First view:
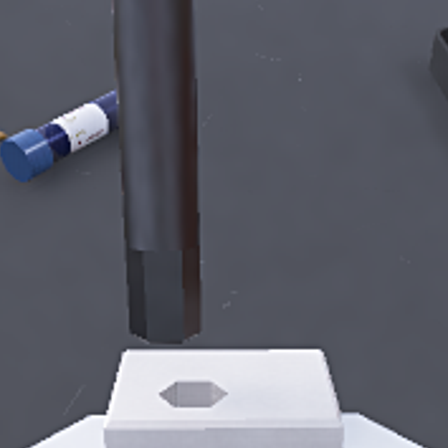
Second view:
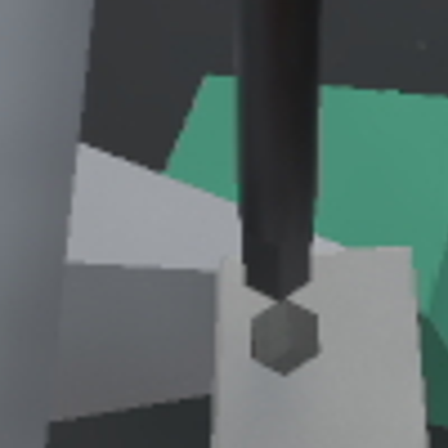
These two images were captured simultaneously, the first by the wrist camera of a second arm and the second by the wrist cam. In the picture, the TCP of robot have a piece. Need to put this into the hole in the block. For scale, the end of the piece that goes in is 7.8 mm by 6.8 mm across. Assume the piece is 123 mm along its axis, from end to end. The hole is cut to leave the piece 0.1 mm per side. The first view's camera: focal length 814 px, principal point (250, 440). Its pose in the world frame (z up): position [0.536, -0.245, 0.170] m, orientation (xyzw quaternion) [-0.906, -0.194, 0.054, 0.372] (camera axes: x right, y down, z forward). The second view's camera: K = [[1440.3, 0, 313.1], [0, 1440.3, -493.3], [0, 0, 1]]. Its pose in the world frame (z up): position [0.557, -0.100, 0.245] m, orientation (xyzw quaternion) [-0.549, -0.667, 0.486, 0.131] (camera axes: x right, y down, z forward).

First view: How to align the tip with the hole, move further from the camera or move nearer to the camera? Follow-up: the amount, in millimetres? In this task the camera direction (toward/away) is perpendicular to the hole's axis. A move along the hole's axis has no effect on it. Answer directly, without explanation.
0 mm
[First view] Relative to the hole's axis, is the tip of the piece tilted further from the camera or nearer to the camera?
nearer
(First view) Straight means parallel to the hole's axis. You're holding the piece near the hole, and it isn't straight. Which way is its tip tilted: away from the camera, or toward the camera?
toward
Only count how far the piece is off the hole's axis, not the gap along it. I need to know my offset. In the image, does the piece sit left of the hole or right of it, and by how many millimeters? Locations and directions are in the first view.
Left of it, 3 mm
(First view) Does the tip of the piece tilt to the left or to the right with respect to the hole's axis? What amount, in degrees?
0 degrees
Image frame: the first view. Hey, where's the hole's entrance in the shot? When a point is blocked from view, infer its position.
(193, 393)
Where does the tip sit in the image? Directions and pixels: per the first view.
(165, 336)
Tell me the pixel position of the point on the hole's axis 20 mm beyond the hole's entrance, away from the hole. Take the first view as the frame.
(187, 217)
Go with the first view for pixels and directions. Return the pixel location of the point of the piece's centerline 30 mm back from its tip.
(154, 30)
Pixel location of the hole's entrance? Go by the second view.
(284, 336)
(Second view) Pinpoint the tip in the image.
(276, 267)
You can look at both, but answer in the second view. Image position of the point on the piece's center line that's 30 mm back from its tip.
(277, 67)
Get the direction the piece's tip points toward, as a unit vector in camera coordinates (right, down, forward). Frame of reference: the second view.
[-0.01, 0.87, 0.50]
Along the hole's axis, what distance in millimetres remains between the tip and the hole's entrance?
7 mm
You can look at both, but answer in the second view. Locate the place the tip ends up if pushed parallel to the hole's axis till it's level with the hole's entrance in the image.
(282, 309)
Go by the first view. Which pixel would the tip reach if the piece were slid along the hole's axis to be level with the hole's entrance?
(168, 395)
